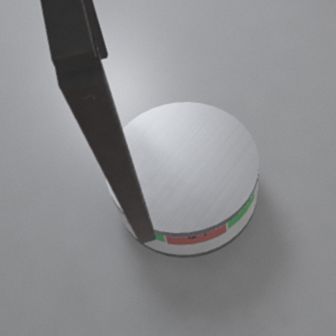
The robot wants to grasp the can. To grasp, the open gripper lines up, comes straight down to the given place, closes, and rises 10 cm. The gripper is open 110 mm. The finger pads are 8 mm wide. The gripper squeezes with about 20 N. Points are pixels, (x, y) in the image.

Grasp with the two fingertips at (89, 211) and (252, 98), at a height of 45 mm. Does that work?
No.
